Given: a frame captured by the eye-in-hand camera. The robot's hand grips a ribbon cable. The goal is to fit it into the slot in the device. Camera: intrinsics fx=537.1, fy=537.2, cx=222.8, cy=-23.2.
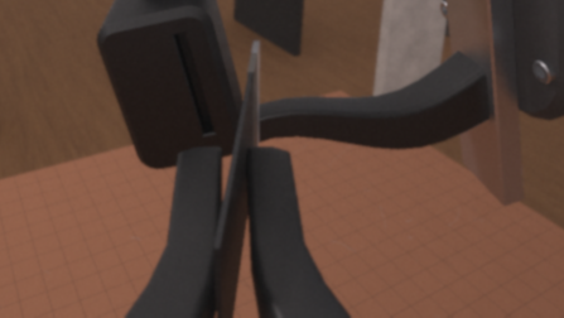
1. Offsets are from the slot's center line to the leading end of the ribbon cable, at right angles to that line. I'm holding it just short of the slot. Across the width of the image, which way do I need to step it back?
To the left.
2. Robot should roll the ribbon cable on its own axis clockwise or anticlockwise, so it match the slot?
anticlockwise
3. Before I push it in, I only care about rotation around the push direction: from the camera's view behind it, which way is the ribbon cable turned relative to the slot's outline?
Clockwise
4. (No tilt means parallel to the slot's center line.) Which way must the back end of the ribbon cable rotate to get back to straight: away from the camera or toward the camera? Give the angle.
Toward the camera, 2°
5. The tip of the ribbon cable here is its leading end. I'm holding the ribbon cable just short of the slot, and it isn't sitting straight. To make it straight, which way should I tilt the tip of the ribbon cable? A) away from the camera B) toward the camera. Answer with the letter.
A
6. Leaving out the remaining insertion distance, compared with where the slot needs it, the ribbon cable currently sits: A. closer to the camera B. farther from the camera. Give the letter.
A
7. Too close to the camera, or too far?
Too close.
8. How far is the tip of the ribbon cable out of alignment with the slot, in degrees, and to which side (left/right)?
8 degrees, right
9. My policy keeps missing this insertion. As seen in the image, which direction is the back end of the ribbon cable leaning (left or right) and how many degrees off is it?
Left, 8 degrees
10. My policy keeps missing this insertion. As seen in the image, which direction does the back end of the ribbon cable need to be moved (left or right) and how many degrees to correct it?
Right, 8 degrees
